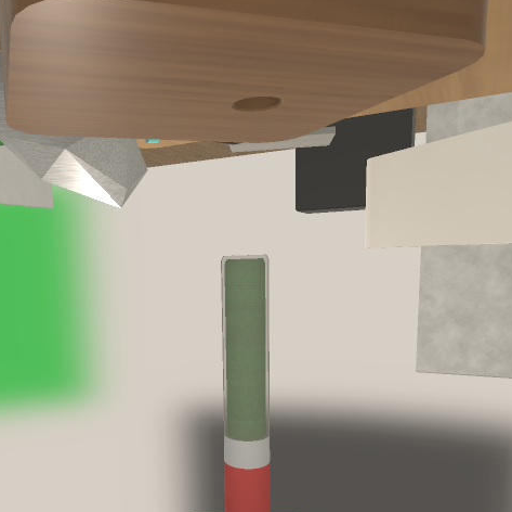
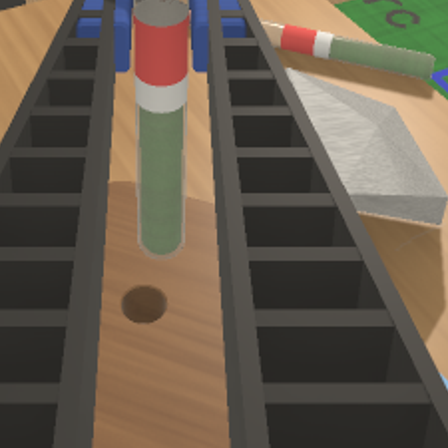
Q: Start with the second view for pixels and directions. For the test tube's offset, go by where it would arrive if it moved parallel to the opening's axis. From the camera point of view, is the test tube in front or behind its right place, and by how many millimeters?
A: In front, 13 mm
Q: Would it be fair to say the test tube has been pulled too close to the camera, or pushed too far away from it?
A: pulled
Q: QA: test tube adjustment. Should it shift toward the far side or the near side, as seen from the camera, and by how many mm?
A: Far side, 13 mm
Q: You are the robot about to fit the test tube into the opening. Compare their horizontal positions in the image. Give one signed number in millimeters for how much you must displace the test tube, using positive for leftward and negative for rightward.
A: +4 mm
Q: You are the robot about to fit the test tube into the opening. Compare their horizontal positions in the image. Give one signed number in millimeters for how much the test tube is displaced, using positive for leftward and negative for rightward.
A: -4 mm
